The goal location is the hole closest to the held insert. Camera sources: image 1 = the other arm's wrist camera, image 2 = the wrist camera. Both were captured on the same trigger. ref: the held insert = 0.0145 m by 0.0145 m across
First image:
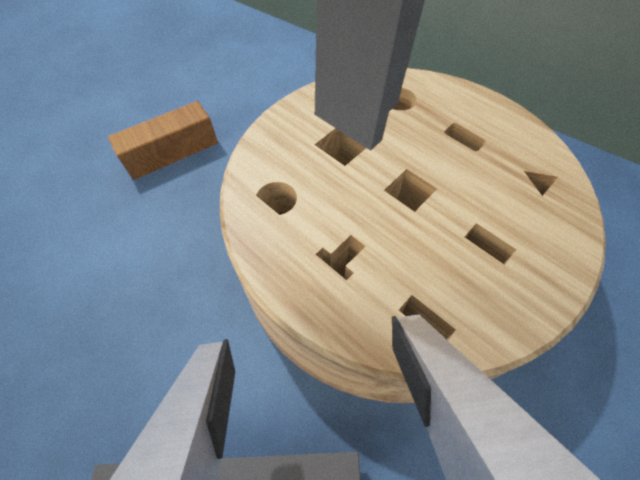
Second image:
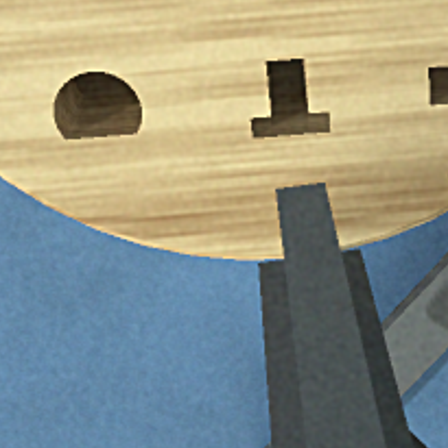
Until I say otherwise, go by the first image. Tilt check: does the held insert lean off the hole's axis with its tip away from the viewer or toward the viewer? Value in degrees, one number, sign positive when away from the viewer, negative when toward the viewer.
0
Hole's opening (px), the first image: (344, 253)
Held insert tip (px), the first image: (363, 115)
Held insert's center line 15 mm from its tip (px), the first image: (375, 47)
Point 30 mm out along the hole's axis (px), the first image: (350, 203)
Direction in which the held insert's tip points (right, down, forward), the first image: [-0.03, 0.50, 0.87]
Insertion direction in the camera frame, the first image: [0.00, 0.50, 0.87]
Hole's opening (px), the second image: (288, 97)
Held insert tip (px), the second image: (306, 232)
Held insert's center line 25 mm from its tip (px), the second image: (319, 309)
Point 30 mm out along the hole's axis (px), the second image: (292, 152)
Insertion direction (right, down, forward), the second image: [-0.10, -0.39, 0.92]
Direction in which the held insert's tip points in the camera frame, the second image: [-0.13, -0.37, 0.92]
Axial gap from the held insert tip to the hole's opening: 62.3 mm
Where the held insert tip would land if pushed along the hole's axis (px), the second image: (293, 99)
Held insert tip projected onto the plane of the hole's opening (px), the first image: (346, 255)
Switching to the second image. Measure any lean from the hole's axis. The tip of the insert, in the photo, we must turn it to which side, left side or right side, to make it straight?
right
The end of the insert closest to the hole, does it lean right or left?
It leans left.
